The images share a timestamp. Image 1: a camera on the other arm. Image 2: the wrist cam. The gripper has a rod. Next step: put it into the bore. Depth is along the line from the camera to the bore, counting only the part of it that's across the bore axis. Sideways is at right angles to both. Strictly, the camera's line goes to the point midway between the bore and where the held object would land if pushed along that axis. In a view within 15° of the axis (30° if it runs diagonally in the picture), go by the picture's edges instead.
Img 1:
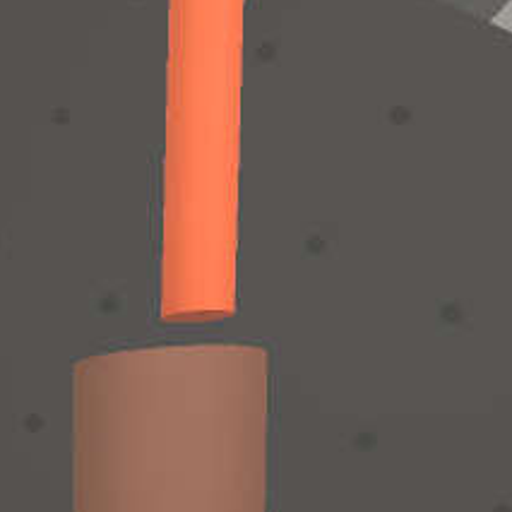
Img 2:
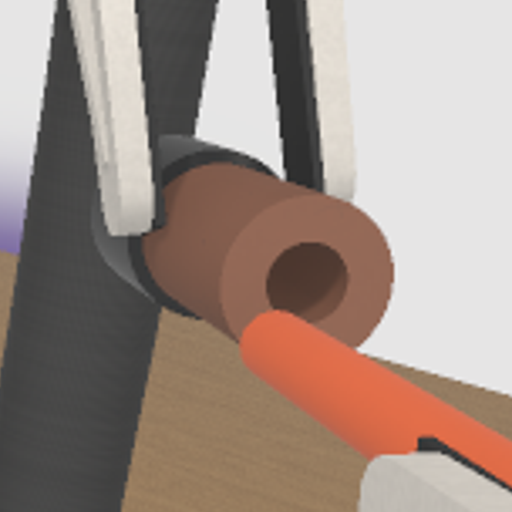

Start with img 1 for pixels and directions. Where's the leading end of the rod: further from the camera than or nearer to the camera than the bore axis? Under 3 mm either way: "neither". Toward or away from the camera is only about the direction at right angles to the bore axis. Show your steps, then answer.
Img 1: tip at (197,316), bore at (167,360)
Img 2: tip at (274,344), bore at (307,283)
Let g be the gap along the axis, d the offset away from img 1's camera, and s the offset to the right in img 1
s ≈ 2.6 mm
In img 1 it looks 4.1 mm out along the axis: 0.99 g - 0.13 d = 4.1
In img 2 it looks 6.6 mm across the axis (down is positive): 0.99 d + 0.14 s = 6.6
Solving: g = 5.0 mm, d = 6.3 mm
Final answer: further

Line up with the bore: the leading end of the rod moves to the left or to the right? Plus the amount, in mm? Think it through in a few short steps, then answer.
Tip at (197,316), bore at (167,360)
Gap along the axis ≈ 5.0 mm
Pushed straight in, it lands at (196,366)
Its miss has a component of 29.3 px to the right
Scale that way ≈ 11.05 px/mm
Offset = 29.3 / 11.05 = 2.7 mm
Final answer: 2.7 mm left

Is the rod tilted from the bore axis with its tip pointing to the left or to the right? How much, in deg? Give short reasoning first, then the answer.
Tip at (197,316)
20 mm back along its center line: (202,110)
If it were straight, that would be at (199,110)
The difference has a component of 3.0 px to the right
At about 11.15 px/mm, that's 3.0 / 11.15 = 0.3 mm
Its rear end leans asin(0.3 / 20) = 1° that way, so its tip points to the left
Final answer: 1° left
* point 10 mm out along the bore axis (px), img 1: (168,254)
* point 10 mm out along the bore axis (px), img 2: (342,301)
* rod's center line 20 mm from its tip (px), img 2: (345,391)
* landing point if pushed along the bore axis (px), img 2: (258,334)
